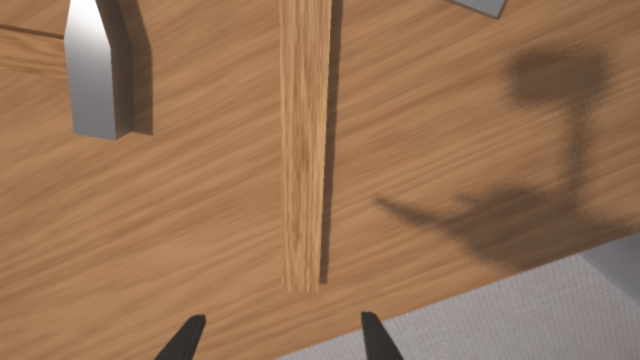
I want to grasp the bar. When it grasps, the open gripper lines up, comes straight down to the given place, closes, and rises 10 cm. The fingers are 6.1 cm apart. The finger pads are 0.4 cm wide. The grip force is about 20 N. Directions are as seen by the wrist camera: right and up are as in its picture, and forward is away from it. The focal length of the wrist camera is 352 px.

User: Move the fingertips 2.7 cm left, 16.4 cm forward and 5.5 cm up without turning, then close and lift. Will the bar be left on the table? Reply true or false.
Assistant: true

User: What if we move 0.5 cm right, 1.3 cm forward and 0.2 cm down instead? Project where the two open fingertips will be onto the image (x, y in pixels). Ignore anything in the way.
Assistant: (228, 310) and (369, 308)

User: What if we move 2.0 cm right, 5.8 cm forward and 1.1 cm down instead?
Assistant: (275, 296) and (385, 294)

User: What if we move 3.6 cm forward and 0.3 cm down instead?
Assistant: (228, 296) and (351, 294)

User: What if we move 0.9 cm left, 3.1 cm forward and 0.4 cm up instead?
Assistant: (208, 283) and (334, 281)
